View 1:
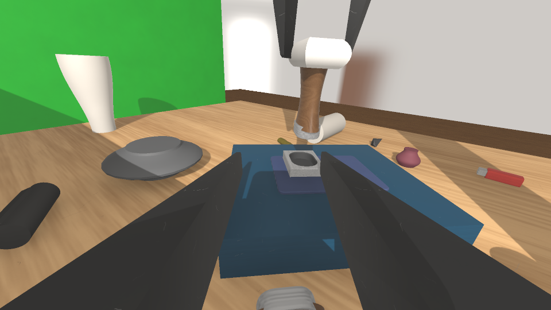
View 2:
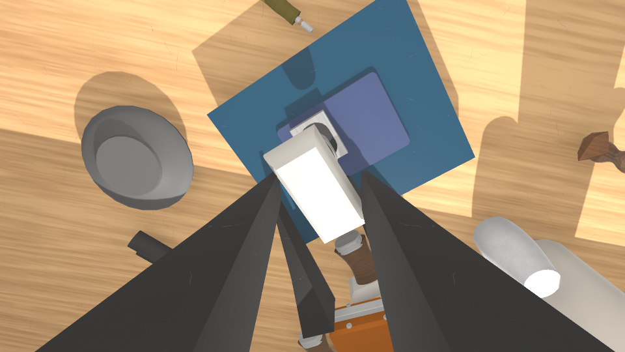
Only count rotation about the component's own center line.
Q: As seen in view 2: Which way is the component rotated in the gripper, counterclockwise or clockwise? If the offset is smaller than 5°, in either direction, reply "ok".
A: counterclockwise
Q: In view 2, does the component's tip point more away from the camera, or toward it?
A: away
